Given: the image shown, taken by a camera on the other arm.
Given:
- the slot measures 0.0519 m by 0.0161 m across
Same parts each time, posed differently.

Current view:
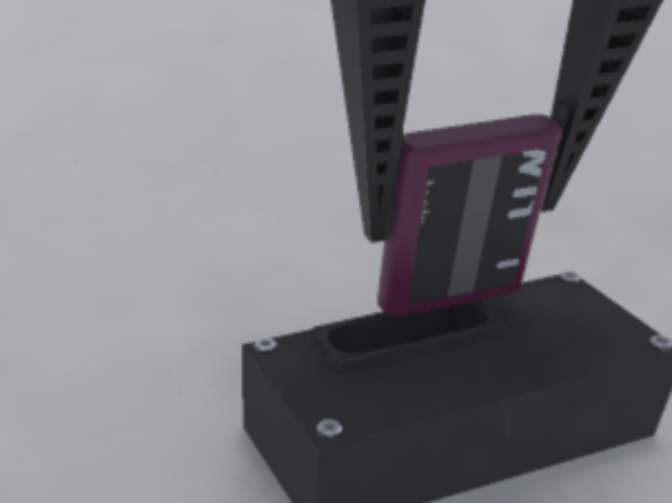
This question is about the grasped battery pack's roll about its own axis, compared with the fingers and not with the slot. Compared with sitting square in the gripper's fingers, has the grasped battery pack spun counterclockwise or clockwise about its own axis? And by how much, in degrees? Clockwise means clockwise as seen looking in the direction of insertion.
0°
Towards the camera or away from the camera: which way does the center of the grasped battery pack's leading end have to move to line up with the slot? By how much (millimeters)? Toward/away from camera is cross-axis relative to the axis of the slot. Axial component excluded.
15.4 mm towards
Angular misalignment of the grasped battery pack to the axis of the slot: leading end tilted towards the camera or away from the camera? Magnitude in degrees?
4° away
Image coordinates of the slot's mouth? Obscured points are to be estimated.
(409, 324)
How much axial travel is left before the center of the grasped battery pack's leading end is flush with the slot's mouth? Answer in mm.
2.2 mm

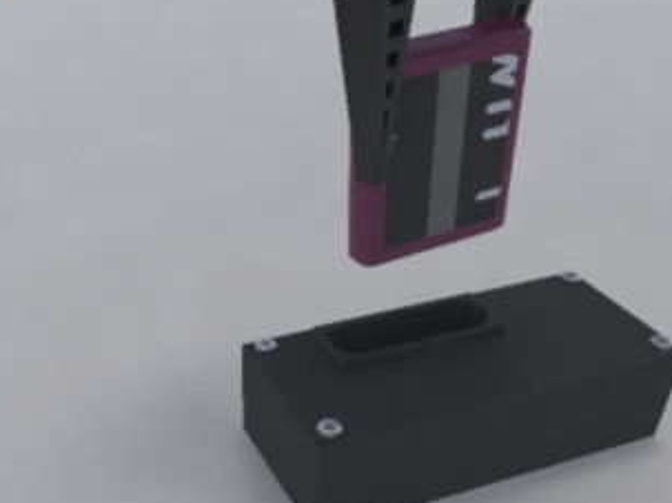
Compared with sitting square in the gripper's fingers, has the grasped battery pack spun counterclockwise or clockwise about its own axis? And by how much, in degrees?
23° clockwise
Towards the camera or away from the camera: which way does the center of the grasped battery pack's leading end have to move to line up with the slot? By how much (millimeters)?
2.3 mm away
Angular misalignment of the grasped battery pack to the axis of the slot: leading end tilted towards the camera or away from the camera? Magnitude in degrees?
2° away
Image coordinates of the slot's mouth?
(409, 324)
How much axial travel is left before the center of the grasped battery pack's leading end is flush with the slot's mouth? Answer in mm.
28.2 mm

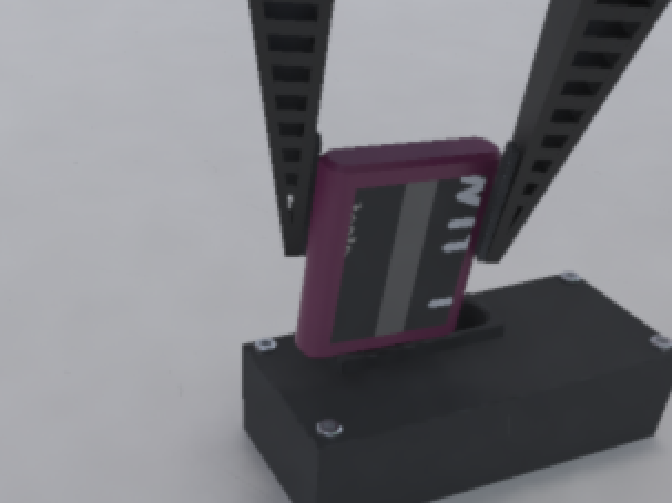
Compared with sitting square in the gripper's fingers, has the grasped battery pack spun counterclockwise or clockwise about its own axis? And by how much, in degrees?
20° counterclockwise
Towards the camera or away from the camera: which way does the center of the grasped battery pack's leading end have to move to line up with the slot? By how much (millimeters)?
23.3 mm away
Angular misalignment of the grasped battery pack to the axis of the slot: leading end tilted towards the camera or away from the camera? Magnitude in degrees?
1° away
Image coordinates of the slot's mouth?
(409, 324)
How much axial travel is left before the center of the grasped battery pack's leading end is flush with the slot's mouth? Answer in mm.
8.8 mm

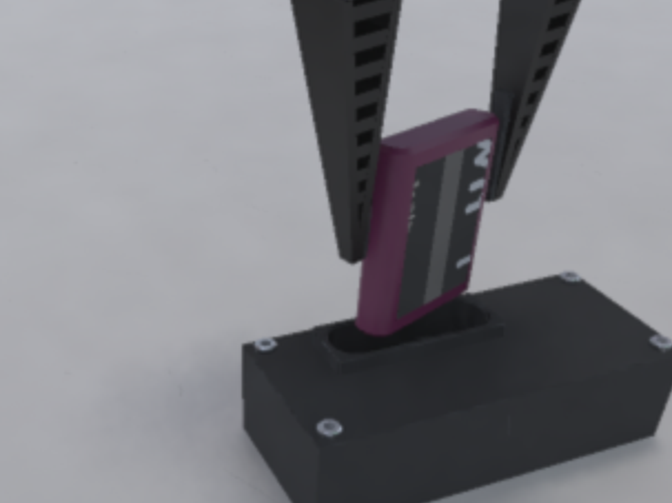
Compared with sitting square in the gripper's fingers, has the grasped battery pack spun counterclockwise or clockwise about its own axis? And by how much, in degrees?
8° counterclockwise
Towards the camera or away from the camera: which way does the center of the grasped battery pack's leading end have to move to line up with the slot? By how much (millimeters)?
2.4 mm towards
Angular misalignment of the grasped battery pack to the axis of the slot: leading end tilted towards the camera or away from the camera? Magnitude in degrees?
3° towards
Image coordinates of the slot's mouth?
(409, 324)
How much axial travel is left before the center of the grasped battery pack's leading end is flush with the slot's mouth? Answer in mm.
4.3 mm

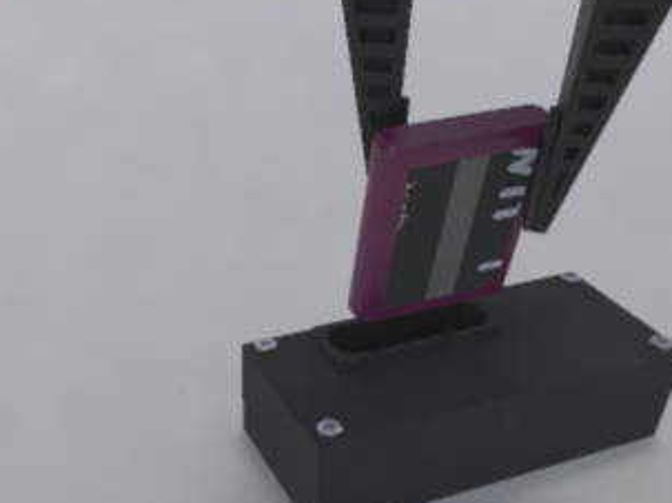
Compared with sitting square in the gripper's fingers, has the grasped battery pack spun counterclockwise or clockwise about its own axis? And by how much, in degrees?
29° counterclockwise
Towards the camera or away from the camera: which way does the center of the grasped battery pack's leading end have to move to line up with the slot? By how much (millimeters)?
5.6 mm away
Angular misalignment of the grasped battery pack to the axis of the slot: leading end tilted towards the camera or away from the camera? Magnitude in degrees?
9° away
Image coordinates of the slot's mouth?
(409, 324)
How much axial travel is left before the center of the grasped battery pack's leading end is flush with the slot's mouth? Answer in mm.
12.6 mm

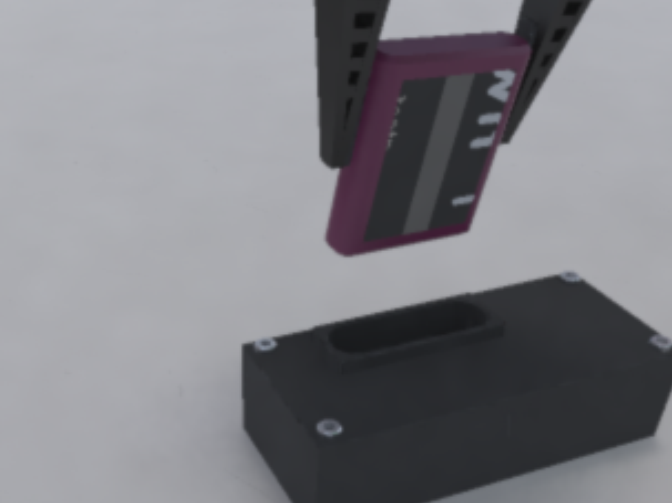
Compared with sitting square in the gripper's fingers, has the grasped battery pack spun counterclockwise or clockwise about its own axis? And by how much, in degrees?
0°
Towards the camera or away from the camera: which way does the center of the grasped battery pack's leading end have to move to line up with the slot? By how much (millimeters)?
1.4 mm towards
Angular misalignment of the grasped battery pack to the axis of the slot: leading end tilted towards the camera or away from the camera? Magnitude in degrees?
3° away
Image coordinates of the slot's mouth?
(409, 324)
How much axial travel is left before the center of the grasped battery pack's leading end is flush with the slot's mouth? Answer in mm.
26.9 mm
